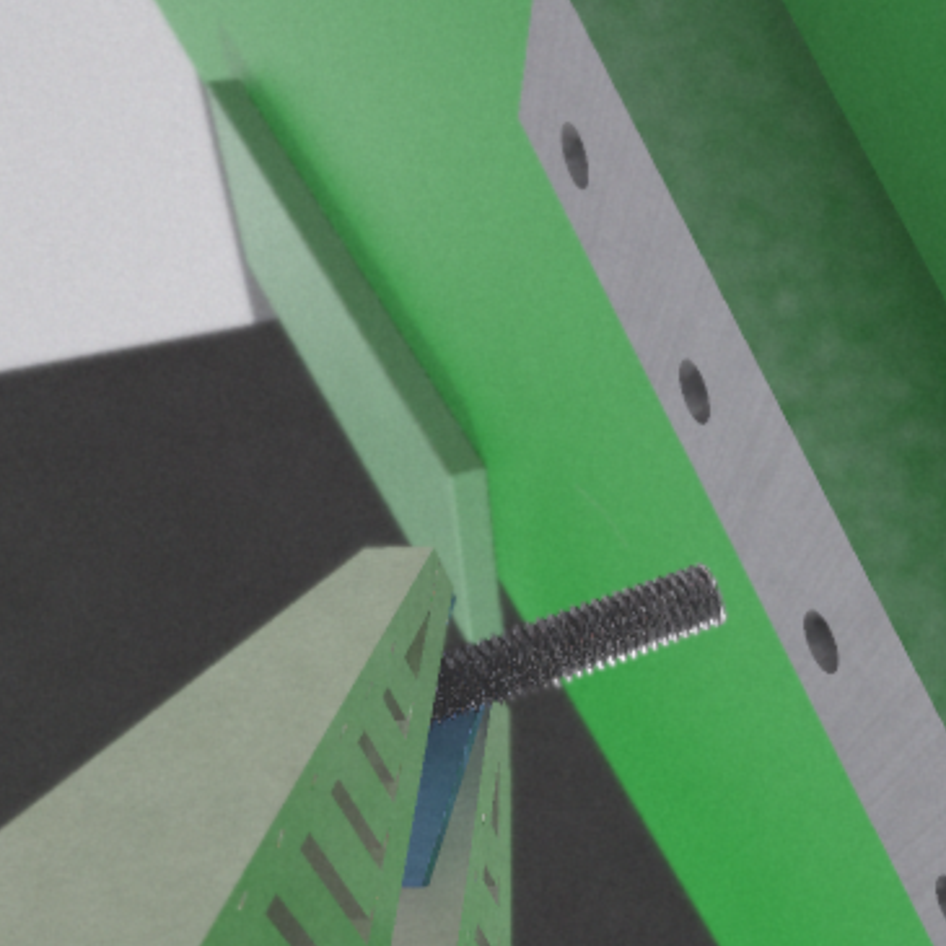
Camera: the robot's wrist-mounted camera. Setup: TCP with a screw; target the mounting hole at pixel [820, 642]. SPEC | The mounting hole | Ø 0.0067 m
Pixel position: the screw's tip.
(712, 592)
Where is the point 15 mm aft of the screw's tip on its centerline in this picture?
(546, 651)
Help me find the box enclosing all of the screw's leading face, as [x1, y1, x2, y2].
[698, 561, 727, 623]
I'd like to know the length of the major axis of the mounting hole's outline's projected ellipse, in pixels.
68
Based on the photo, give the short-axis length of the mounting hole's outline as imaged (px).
27
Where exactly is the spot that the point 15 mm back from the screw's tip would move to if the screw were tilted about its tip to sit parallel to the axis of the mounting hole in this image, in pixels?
(547, 646)
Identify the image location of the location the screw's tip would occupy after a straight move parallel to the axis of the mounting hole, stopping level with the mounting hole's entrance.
(827, 555)
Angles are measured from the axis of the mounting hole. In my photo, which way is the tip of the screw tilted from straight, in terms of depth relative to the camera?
Toward the camera
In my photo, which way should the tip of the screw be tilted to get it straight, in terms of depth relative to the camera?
Away from the camera
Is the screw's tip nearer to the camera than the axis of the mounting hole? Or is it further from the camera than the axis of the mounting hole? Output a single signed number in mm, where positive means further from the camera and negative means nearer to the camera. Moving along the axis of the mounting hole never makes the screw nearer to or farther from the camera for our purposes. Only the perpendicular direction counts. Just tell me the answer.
-8.3
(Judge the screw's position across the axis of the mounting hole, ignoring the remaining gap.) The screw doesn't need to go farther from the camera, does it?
Yes, it does.
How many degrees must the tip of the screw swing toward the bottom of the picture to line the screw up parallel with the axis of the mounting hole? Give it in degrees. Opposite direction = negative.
1.2
